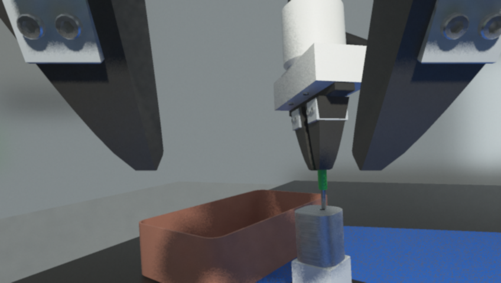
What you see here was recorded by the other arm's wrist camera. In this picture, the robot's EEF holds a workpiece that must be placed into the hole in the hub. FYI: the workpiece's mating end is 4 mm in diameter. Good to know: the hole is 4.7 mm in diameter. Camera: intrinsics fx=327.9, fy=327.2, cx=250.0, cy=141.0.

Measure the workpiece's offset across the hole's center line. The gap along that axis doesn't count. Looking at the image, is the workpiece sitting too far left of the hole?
No
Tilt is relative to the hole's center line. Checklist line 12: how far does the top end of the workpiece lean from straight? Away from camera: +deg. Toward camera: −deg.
-12°
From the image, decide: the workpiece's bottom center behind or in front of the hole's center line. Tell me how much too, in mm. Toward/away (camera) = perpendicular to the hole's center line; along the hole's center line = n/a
Hard to tell from this view: probably between 7 mm in front and 8 mm behind. I'd look again from closer, or from another side.
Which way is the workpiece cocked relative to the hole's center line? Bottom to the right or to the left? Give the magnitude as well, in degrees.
0°
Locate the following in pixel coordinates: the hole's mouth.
(322, 209)
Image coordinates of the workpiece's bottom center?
(323, 208)
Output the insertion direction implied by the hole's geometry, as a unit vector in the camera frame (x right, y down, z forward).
[0.06, 1.00, 0.02]
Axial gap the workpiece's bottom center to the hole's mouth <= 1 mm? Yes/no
Yes
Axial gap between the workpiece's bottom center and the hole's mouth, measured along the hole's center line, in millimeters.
1 mm
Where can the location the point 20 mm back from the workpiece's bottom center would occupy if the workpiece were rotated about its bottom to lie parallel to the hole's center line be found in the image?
(322, 184)
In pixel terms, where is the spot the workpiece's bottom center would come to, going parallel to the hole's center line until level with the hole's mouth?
(324, 209)
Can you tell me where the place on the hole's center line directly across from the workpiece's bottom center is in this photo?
(322, 209)
